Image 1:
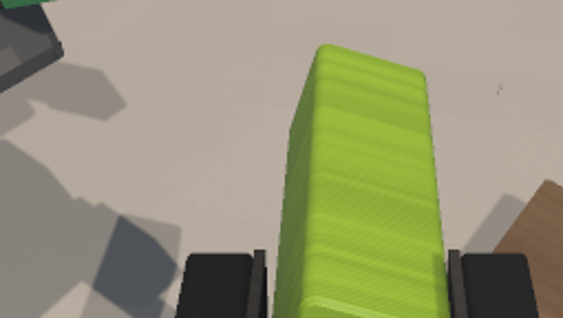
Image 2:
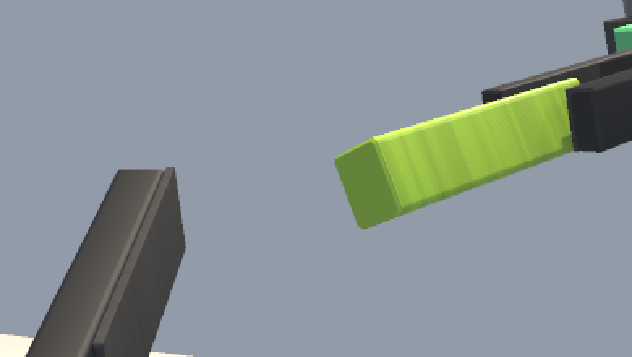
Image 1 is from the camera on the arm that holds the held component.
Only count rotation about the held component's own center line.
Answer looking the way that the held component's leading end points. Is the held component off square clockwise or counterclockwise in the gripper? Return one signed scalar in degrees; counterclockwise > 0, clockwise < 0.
-18
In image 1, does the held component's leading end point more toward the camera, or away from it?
Away
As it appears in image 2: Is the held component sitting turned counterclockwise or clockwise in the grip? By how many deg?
Counterclockwise, 18 degrees
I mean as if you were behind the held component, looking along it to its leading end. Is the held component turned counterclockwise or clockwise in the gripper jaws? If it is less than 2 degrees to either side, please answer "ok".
Clockwise
